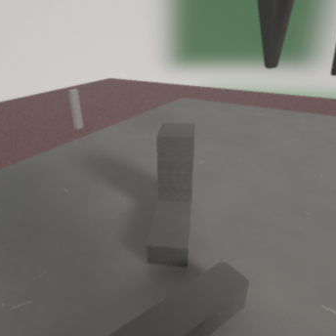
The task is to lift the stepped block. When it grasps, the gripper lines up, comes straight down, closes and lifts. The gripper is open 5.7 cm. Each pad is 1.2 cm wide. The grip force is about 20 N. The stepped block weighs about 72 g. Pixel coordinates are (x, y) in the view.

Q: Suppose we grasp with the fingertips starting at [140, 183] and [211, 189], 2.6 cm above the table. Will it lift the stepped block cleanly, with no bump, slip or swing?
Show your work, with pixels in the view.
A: Way in: clear.
The fingers overlap it by 4.4 cm from their tips.
Width at the pads: 2.7 cm
Once gripped, the pads press on it head-on.
Weight: about 72 g
Center of mass: [175, 185], 0.1 cm horizontally from the middle of where it's gripped
The pads can hold that.
Answer: Yes
